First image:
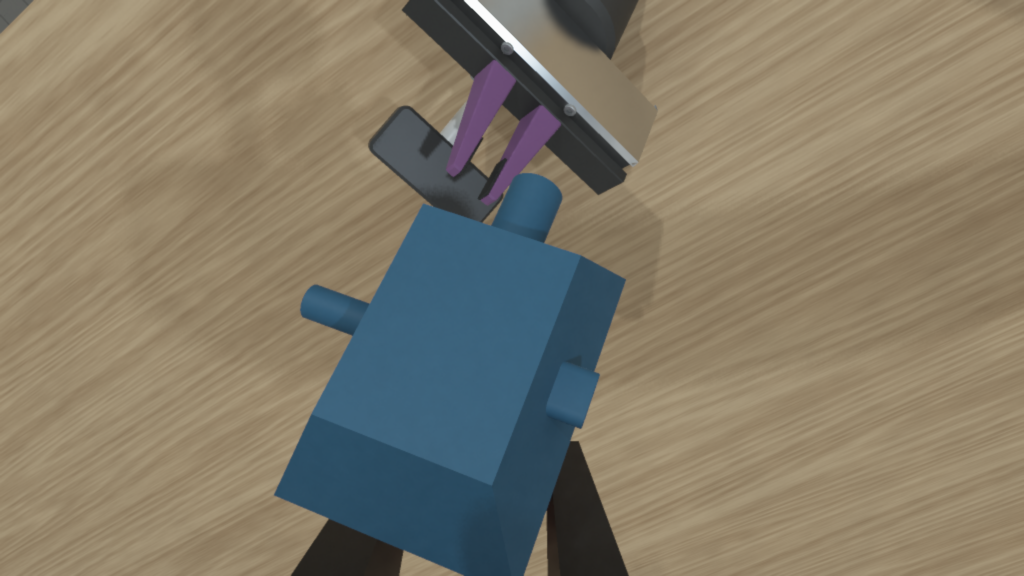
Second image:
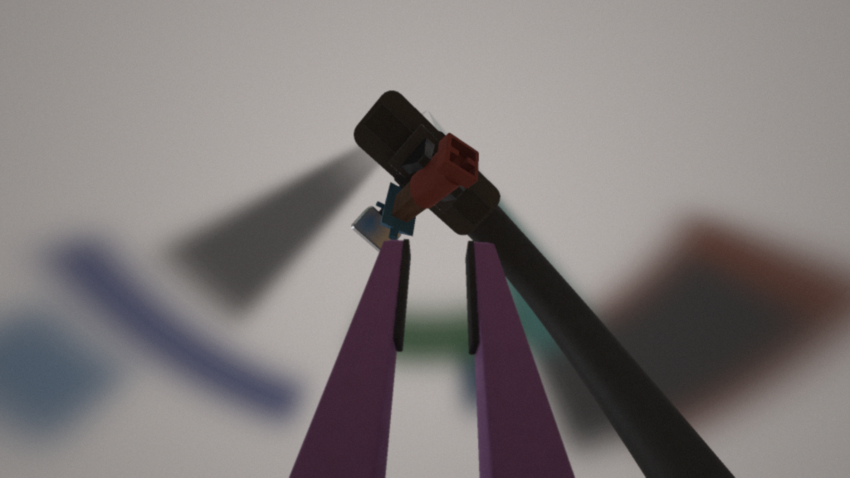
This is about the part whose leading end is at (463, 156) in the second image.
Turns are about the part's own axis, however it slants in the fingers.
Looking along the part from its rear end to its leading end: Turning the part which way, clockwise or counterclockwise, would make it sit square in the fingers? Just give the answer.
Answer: Counterclockwise
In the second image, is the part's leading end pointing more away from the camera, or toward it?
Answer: Toward
